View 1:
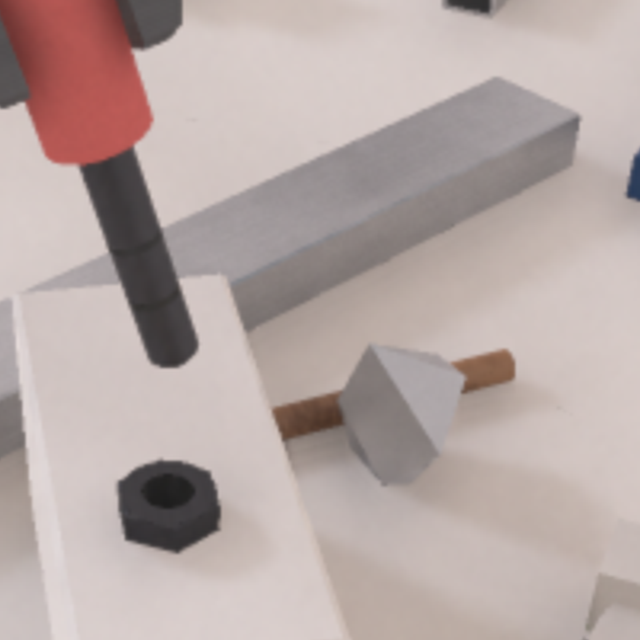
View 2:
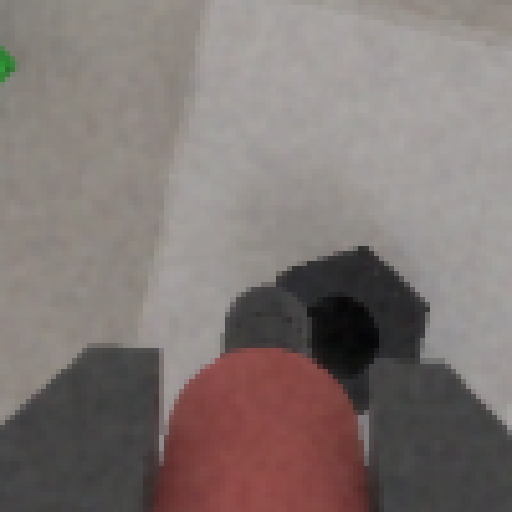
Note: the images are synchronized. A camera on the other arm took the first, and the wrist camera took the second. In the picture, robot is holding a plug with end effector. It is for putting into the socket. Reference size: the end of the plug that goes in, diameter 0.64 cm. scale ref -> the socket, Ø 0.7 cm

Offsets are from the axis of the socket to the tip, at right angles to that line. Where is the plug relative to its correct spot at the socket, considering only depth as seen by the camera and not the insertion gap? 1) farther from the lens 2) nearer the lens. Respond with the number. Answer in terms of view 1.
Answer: 2
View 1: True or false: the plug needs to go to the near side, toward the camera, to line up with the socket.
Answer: False
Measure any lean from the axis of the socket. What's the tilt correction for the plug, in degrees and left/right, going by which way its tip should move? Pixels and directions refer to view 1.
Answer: 15° left
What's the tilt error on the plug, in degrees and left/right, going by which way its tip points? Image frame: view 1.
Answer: 15° right
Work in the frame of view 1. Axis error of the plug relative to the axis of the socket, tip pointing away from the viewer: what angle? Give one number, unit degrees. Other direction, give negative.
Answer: 0
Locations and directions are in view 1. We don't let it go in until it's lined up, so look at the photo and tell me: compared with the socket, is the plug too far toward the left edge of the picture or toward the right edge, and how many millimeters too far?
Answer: Toward the right edge, 1.3 mm
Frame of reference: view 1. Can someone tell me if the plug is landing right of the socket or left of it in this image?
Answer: It's landing right of it.
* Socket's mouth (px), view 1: (168, 491)
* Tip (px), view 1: (175, 356)
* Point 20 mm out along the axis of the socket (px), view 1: (165, 366)
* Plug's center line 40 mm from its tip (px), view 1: (67, 45)
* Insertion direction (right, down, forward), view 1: [-0.01, 0.71, 0.70]
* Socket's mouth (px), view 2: (338, 337)
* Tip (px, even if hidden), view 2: (267, 324)
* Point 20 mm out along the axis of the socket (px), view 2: (278, 378)
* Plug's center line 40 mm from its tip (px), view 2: (261, 499)
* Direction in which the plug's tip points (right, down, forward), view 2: [0.05, 0.01, 1.00]
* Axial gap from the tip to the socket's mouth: 24.7 mm
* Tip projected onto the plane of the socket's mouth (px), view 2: (342, 280)
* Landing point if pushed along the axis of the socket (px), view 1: (178, 514)
